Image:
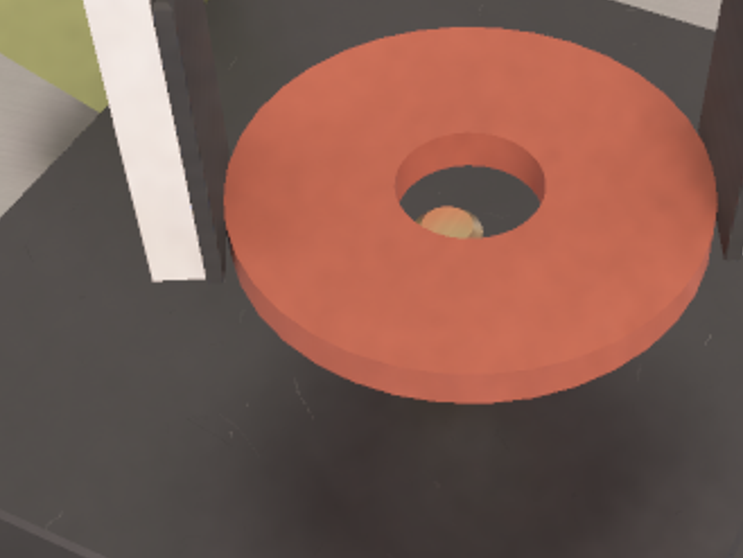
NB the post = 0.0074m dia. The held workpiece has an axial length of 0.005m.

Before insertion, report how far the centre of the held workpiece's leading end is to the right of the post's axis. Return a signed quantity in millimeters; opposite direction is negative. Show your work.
Leading end at (469, 216), post at (447, 225)
Gap along the axis ≈ 1.8 mm
Pushed straight on, it lands at (469, 228)
Its miss has a component of 22.4 px to the right
Scale that way ≈ 9.57 px/mm
Offset = 22.4 / 9.57 = 2.3 mm
Answer: 2.3

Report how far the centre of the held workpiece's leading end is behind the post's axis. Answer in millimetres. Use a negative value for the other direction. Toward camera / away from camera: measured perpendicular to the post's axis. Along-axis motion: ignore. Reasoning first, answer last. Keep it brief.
Leading end at (469, 216), post at (447, 225)
Gap along the axis ≈ 1.8 mm
Pushed straight on, it lands at (469, 228)
Its miss has a component of 3.6 px toward the viewer
Scale that way ≈ 6.84 px/mm
Offset = 3.6 / 6.84 = 0.5 mm
Answer: -0.5

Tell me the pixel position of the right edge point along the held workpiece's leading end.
(709, 216)

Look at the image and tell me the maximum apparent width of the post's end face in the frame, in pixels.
52

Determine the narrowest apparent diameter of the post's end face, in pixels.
37

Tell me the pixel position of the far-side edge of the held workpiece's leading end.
(468, 60)

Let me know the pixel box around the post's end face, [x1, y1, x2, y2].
[421, 206, 473, 243]

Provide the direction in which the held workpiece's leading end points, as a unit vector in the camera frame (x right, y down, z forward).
[0.00, 0.61, 0.79]

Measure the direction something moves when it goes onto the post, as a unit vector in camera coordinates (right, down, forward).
[0.00, 0.61, 0.79]

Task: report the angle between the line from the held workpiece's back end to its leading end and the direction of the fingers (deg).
3

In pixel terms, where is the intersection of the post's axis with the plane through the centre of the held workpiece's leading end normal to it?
(447, 212)
